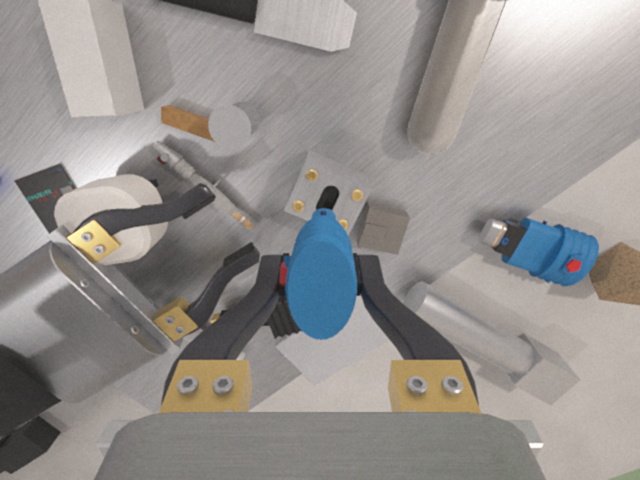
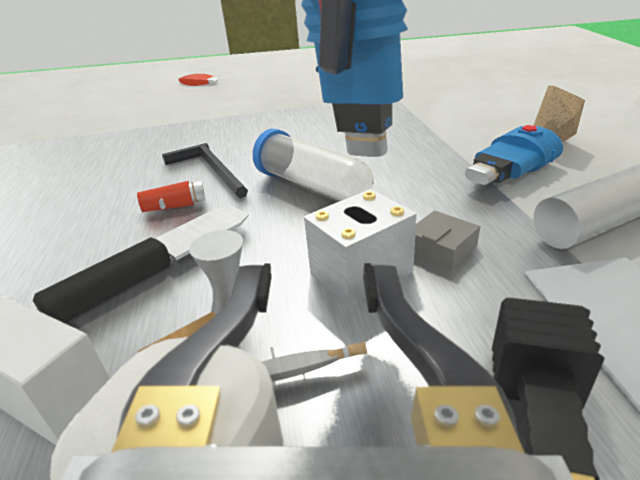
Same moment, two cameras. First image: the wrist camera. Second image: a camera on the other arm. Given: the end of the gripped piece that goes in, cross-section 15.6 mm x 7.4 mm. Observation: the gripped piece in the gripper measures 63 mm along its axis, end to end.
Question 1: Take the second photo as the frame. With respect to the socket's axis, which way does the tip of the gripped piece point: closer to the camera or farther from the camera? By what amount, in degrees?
1° closer

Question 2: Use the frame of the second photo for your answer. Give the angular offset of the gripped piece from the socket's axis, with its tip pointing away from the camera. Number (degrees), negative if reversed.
-1

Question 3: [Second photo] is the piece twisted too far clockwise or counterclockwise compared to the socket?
counterclockwise

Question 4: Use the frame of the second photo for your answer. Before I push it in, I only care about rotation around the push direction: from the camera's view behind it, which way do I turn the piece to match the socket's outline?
Clockwise

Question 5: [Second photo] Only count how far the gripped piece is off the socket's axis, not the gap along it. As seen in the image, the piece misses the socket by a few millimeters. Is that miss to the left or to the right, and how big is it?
To the right, 3.2 mm

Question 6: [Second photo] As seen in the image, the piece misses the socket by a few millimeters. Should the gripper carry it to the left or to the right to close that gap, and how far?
To the left, 3.2 mm

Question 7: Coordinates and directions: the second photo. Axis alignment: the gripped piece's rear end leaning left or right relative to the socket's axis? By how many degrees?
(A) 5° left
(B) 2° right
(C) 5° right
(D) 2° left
A

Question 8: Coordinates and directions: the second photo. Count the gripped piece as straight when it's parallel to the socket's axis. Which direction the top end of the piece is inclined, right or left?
It is inclined to the left.

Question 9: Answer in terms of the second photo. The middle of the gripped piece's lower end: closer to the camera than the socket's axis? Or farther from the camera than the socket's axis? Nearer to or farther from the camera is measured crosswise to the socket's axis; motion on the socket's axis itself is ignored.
Closer

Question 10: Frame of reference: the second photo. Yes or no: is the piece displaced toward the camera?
Yes
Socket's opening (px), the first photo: [327, 200]
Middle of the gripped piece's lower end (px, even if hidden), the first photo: [324, 229]
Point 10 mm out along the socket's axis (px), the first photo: [327, 207]
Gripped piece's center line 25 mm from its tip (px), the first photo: [323, 248]
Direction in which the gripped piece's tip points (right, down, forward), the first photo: [0.03, -0.32, 0.95]
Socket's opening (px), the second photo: [360, 215]
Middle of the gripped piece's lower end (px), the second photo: [367, 152]
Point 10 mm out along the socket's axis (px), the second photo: [359, 193]
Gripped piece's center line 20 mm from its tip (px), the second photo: [361, 97]
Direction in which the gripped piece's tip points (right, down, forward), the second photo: [0.16, 0.83, 0.54]
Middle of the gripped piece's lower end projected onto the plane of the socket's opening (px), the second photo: [367, 219]
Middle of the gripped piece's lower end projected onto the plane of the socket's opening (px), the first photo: [324, 209]
